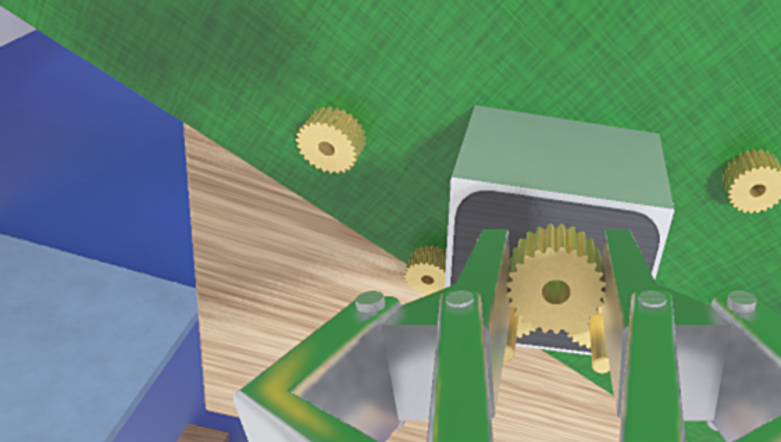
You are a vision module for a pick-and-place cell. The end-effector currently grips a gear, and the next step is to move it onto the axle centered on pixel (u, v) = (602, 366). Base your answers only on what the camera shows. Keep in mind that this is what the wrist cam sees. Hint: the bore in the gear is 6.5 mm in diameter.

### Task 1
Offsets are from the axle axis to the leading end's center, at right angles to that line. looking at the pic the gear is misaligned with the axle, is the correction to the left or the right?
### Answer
to the right
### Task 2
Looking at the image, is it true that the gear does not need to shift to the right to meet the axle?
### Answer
No
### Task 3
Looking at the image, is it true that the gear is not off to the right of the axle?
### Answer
Yes
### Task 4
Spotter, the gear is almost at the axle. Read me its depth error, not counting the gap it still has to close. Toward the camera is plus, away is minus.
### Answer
+38.4 mm
